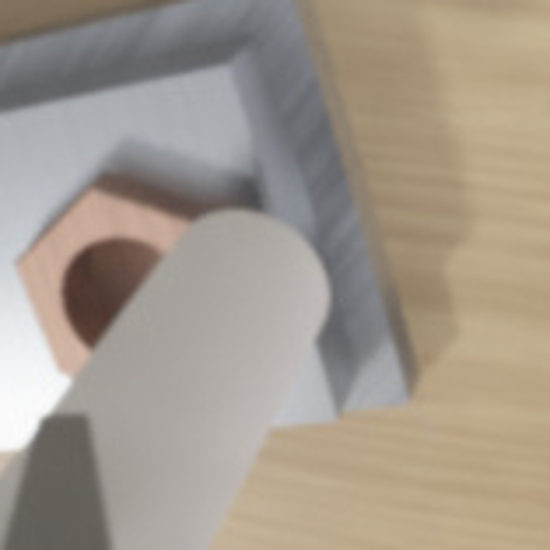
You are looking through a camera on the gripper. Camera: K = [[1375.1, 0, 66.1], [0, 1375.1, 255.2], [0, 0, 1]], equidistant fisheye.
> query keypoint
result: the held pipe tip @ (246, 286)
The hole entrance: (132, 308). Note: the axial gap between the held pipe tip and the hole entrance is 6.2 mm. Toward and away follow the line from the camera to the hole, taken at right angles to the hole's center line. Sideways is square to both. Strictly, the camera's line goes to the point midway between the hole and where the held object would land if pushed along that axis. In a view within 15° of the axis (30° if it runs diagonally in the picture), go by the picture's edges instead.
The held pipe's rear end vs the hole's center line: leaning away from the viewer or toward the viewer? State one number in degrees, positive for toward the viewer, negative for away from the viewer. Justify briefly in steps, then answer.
If it were straight, the held pipe would be seen about 33° from end-on
It's seen about 33° from end-on
Its rear end leans 33 - 33 = 0°
Answer: 0
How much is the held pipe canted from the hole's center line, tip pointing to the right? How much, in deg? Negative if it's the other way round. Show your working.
Tip at (246, 286)
30 mm back along its center line: (162, 422)
If it were straight, that would be at (162, 422)
The difference has a component of 0.0 px to the left
At about 9.6 px/mm, that's 0.0 / 9.6 = 0.0 mm
Its rear end leans asin(0.0 / 30) = 0° that way
Answer: 0
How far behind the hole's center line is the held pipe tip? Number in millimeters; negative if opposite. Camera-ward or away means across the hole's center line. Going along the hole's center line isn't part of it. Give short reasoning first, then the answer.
Tip at (246, 286), hole at (132, 308)
Gap along the axis ≈ 6.2 mm
Pushed straight in, it lands at (261, 263)
Its miss has a component of 109.5 px toward the viewer
Scale that way ≈ 6.4 px/mm
Offset = 109.5 / 6.4 = 17.1 mm
Answer: -17.1
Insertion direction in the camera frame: [0.40, -0.45, 0.80]
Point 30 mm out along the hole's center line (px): (39, 432)
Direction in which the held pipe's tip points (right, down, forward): [0.40, -0.45, 0.80]
